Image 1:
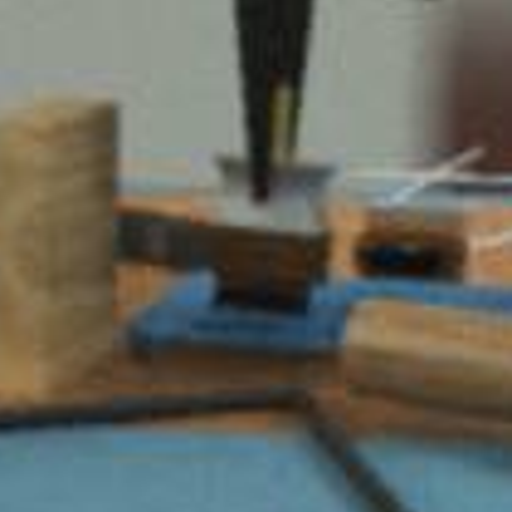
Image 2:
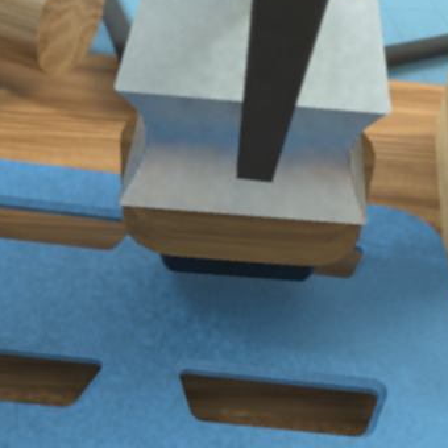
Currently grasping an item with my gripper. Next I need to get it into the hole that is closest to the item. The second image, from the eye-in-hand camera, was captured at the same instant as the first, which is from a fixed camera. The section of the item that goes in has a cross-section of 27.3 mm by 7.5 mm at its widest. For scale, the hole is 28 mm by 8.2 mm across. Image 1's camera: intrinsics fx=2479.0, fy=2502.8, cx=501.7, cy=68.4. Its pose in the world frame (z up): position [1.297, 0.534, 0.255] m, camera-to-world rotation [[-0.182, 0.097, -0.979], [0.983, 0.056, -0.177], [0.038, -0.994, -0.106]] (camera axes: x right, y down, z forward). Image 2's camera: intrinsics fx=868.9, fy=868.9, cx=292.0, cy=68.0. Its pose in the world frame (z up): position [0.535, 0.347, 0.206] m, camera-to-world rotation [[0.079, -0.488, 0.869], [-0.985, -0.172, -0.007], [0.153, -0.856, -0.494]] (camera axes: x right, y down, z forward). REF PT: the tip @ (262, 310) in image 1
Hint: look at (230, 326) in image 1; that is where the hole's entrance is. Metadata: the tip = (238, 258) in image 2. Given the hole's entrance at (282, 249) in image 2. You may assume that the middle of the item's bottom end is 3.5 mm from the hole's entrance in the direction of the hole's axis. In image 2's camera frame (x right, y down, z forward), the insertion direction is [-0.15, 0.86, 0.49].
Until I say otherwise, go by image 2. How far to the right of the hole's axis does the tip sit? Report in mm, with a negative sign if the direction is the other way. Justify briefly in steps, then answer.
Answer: Tip at (238, 258), hole at (282, 249)
Gap along the axis ≈ 3.5 mm
Pushed straight in, it lands at (235, 275)
Its miss has a component of 41.7 px to the left
Scale that way ≈ 6.23 px/mm
Offset = 41.7 / 6.23 = 6.7 mm
Answer: -6.7
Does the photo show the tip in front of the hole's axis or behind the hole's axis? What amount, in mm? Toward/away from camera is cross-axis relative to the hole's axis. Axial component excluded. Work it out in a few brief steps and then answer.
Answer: Image 2: tip at (238, 258), hole at (282, 249)
Image 1: tip at (262, 310), hole at (230, 326)
Let g be the gap along the axis, d the offset away from image 2's camera, and s the offset to the right in image 2
s ≈ -6.7 mm
In image 2 it looks -2.7 mm out along the axis: 0.75 g + 0.66 d + 0.02 s = -2.7
In image 1 it looks 4.6 mm out along the axis: 0.98 g - 0.2 d + 0.06 s = 4.6
Solving: g = 3.5 mm, d = -7.9 mm
Answer: 7.9 mm in front
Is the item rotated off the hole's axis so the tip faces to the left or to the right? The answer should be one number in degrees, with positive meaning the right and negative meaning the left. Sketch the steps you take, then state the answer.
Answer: Tip at (238, 258)
10 mm back along its center line: (242, 213)
If it were straight, that would be at (246, 208)
The difference has a component of 3.0 px to the left
At about 6.74 px/mm, that's 3.0 / 6.74 = 0.4 mm
Its back end leans asin(0.4 / 10) = 2° that way, so its tip points to the right
Answer: +2
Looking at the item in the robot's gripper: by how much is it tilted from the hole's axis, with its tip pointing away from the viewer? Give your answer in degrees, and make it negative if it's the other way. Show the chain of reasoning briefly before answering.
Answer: If it were straight, the item would be seen about 48° from end-on
It's seen about 41° from end-on
Its back end leans 48 - 41 = 7° toward the viewer, so its tip points away from the viewer
Answer: +7
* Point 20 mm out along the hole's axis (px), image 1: (232, 254)
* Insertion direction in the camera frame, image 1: [-0.04, 0.99, 0.11]
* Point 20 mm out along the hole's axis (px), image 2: (302, 151)
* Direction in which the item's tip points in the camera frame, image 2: [-0.10, 0.80, 0.59]
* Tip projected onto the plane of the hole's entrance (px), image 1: (261, 322)
